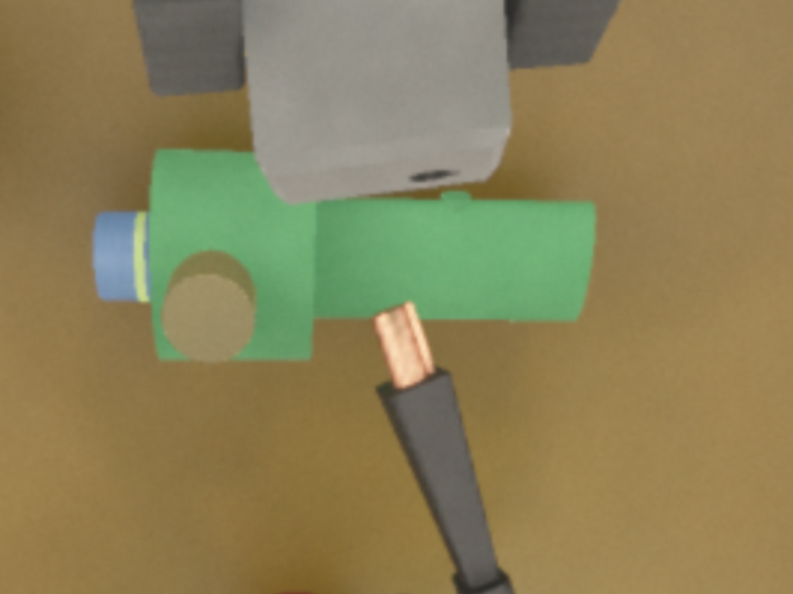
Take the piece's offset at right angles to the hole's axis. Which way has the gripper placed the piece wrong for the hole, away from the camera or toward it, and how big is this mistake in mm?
Away from the camera, 7 mm.

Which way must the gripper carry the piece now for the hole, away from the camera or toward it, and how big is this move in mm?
Toward the camera, 7 mm.

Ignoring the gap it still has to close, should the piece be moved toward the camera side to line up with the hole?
Yes

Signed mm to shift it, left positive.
-5 mm

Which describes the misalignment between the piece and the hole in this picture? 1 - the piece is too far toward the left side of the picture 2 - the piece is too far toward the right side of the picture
1

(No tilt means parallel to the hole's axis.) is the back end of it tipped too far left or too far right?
right

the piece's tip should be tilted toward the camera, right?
no

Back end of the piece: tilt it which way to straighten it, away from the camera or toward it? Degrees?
Toward the camera, 14°

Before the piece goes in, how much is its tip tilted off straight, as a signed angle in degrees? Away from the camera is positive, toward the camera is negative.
-14°
